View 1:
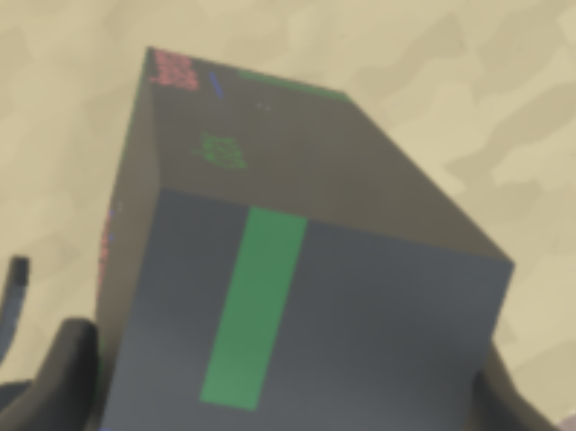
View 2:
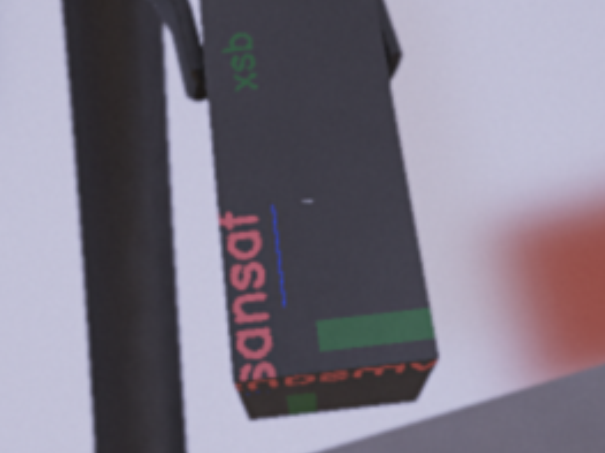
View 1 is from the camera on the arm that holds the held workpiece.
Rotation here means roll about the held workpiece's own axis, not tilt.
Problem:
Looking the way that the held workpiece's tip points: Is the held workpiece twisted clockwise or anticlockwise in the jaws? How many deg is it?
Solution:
Clockwise, 15°
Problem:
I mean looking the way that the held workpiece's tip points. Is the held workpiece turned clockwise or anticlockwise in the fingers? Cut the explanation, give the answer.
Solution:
Clockwise
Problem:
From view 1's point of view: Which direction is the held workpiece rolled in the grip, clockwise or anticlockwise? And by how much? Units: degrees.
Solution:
Clockwise, 15°
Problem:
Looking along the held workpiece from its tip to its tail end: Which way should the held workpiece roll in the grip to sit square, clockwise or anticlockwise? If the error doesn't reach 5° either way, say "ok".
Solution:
Clockwise
